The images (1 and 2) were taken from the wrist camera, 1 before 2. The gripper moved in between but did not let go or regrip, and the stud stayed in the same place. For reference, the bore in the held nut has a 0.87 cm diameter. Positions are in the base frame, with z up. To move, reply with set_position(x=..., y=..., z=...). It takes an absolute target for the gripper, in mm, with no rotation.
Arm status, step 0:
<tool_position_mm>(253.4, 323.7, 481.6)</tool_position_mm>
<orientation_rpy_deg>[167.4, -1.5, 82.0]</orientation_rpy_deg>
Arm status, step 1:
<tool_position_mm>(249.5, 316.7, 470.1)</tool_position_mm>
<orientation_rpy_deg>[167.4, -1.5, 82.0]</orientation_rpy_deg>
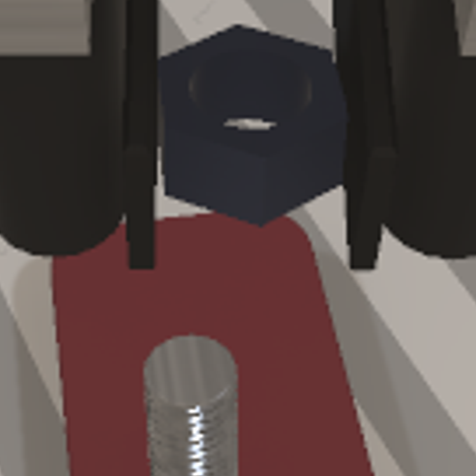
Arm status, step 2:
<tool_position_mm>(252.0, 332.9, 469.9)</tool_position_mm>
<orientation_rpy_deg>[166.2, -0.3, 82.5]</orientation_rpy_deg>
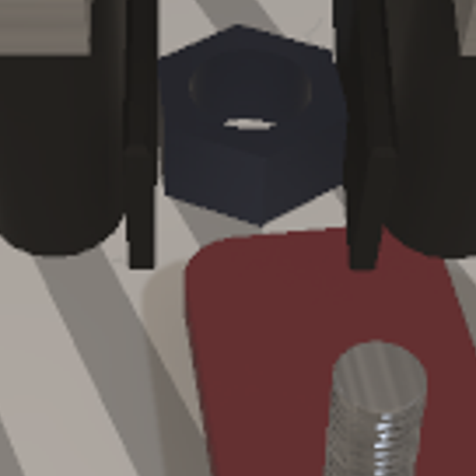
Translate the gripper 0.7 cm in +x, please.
set_position(x=259.0, y=332.9, z=469.9)
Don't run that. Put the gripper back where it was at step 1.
set_position(x=249.5, y=316.7, z=470.1)
